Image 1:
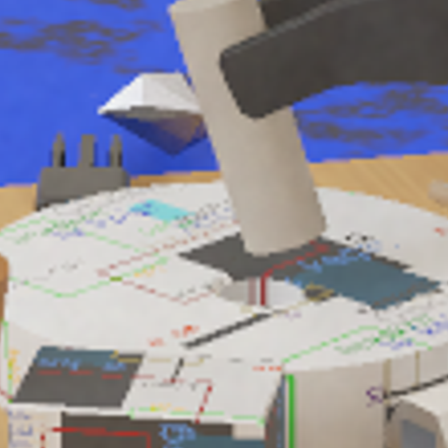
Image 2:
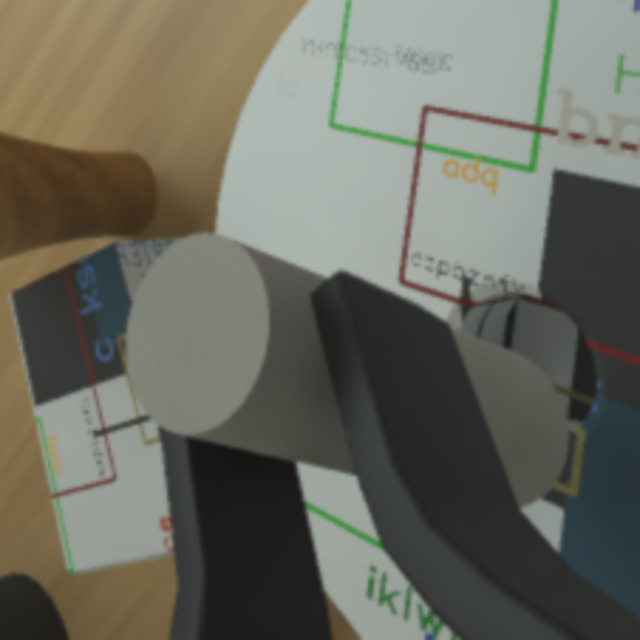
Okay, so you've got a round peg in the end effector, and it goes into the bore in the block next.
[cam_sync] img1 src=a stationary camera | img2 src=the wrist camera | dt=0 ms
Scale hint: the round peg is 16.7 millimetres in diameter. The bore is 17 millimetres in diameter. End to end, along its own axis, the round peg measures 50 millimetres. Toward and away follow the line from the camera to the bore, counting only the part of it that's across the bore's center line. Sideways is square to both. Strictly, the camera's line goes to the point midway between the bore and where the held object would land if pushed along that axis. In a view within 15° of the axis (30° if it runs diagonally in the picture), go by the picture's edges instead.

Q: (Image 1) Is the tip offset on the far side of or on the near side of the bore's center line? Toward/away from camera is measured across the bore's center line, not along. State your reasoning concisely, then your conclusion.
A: Image 1: tip at (286, 237), bore at (261, 287)
Image 2: tip at (494, 425), bore at (518, 366)
Let g be the gap along the axis, d the offset away from image 1's camera, and s the offset to the right in image 1
s ≈ 4.9 mm
In image 1 it looks 9.9 mm out along the axis: 0.93 g + 0.36 d = 9.9
In image 2 it looks 5.1 mm out along the axis: 0.42 g - 0.9 d - 0.1 s = 5.1
Solving: g = 11.1 mm, d = -1.1 mm
Answer: near side
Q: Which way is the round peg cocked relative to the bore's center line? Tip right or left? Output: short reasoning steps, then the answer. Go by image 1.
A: Tip at (286, 237)
30 mm back along its center line: (241, 94)
If it were straight, that would be at (287, 91)
The difference has a component of 46.3 px left
At about 5.23 px/mm, that's 46.3 / 5.23 = 8.9 mm
Its tail end leans asin(8.9 / 30) = 17° that way, so its tip points right
Answer: right
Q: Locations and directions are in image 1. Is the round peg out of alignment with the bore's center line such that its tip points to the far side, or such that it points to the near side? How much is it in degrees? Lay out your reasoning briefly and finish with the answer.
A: If it were straight, the round peg would be seen about 70° from end-on
It's seen about 74° from end-on
Its tail end leans 74 - 70 = 4° to the far side, so its tip points to the near side
Answer: near side, 4°
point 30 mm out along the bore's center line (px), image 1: (261, 143)
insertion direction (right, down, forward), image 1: [-0.08, 0.89, 0.44]
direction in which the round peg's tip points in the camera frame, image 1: [0.23, 0.88, 0.42]
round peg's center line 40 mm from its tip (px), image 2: (264, 352)
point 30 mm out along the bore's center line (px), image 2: (394, 403)
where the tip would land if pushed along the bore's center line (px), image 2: (534, 410)
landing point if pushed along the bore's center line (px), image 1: (286, 289)
